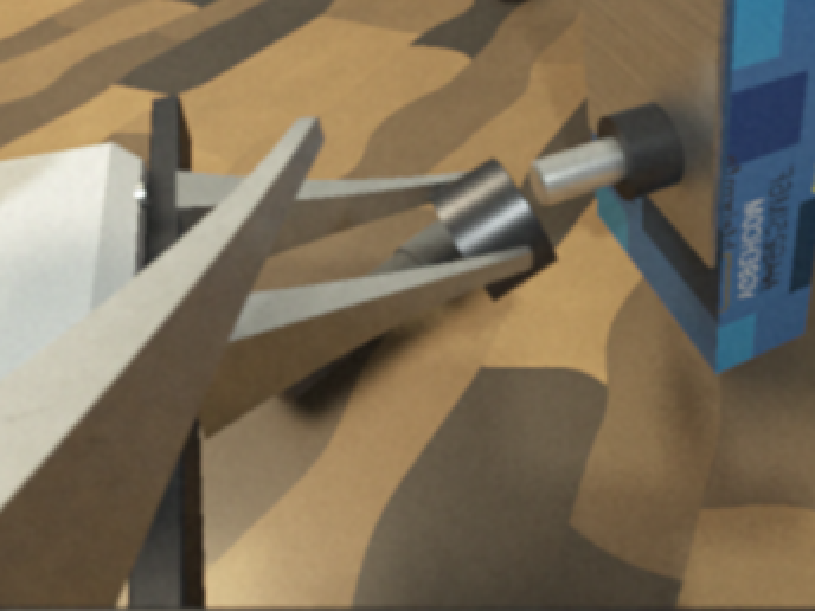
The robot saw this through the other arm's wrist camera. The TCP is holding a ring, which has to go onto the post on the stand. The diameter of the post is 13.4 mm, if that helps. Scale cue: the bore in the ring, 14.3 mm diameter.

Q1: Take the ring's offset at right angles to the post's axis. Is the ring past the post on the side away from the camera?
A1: No
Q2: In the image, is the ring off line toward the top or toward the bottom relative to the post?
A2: Toward the bottom
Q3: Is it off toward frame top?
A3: No
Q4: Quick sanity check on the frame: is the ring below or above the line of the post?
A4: Below
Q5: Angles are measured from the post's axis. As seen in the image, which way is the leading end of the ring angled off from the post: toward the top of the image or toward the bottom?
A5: top
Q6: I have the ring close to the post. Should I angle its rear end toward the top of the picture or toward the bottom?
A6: Top
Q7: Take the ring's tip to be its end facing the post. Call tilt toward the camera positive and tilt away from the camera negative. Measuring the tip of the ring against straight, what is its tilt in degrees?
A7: +8°
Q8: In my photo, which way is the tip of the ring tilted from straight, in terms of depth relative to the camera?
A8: Toward the camera
